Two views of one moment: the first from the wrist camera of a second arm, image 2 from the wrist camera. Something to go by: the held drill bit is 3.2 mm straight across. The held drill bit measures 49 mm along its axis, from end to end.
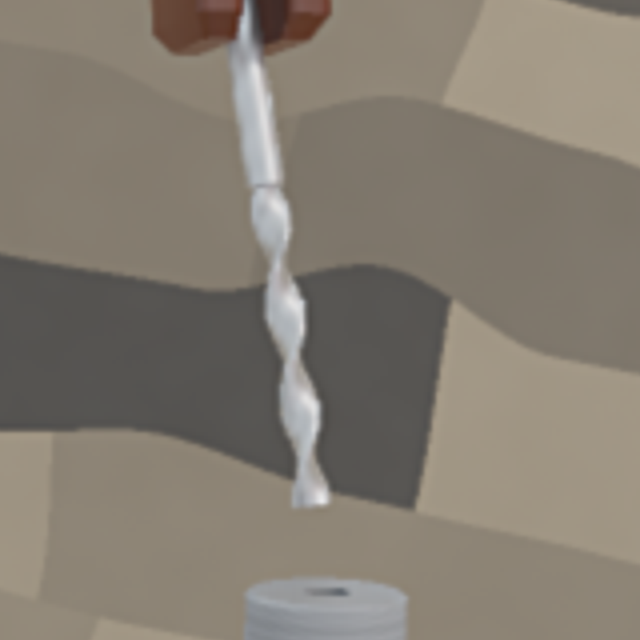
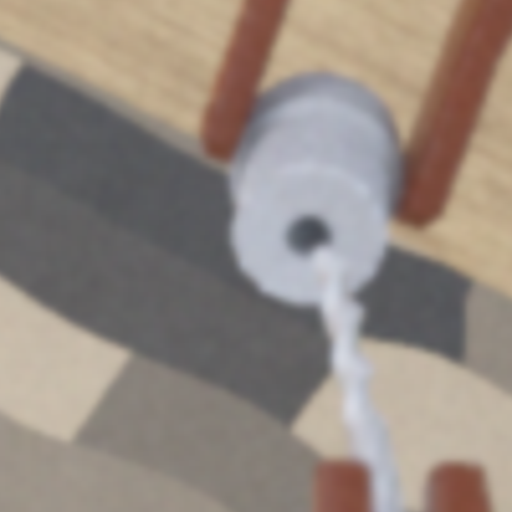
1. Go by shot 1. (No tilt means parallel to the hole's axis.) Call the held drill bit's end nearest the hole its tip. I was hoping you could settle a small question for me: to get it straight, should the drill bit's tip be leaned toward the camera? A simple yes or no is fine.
No
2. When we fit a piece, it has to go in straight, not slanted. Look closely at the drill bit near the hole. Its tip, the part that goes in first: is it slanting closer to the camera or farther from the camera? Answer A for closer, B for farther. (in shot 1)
A
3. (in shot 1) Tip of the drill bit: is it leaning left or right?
Right.
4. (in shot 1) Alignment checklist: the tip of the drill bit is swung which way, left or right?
right
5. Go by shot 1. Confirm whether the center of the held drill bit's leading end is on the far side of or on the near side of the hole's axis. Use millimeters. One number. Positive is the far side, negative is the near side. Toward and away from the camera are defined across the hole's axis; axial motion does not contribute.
-2
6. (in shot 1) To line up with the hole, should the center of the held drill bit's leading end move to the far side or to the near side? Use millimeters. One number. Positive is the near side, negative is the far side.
-2
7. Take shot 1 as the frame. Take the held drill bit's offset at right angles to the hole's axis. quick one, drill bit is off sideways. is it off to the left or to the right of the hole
to the left
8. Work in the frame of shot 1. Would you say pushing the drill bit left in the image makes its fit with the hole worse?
Yes
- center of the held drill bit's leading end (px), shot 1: [312, 504]
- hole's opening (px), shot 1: [326, 591]
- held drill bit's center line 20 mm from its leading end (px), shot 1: [278, 268]
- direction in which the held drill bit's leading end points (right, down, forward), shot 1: [0.14, 0.99, -0.01]
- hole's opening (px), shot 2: [309, 237]
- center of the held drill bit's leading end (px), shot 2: [332, 257]
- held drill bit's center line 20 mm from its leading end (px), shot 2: [358, 385]
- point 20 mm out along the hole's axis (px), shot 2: [298, 333]
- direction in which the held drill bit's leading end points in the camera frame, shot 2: [0.00, -0.41, 0.91]
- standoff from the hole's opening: 8 mm
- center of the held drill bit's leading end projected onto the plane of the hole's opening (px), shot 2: [334, 222]
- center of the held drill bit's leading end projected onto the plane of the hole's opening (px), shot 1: [309, 596]
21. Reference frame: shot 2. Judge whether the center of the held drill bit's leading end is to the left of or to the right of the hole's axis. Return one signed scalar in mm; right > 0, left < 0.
2
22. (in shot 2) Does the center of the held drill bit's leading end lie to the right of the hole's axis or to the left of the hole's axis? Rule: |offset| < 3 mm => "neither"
neither
